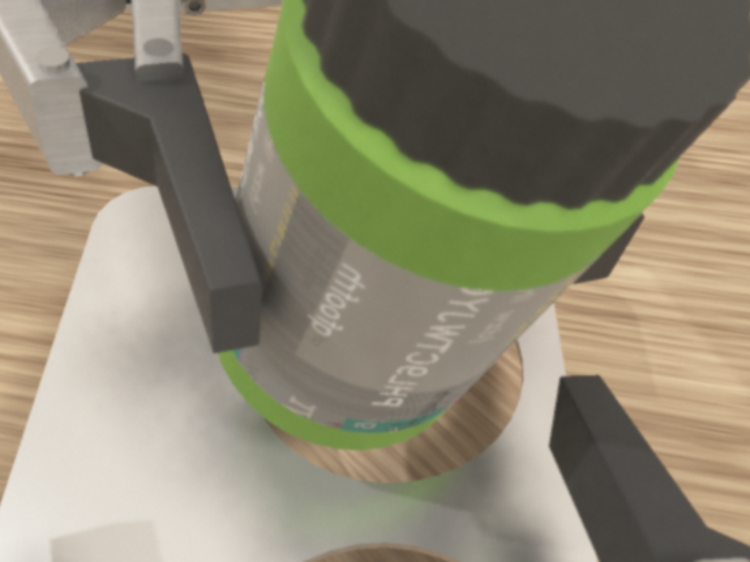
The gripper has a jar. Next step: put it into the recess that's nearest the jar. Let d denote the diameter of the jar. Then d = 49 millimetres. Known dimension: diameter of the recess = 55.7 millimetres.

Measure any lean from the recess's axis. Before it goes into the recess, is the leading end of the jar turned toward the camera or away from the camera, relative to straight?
away
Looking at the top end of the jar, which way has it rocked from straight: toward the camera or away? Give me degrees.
Toward the camera, 8°
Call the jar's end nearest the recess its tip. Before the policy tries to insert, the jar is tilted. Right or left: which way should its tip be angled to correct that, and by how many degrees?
Right, 16 degrees
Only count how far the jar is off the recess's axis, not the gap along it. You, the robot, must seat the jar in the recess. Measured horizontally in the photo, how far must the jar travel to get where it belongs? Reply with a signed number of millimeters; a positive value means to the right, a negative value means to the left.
+8.8 mm
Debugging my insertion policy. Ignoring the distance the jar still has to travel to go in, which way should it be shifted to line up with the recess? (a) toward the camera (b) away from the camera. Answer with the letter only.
b
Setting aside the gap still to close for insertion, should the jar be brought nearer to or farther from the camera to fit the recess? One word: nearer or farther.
farther
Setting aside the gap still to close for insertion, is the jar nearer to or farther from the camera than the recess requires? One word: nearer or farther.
nearer
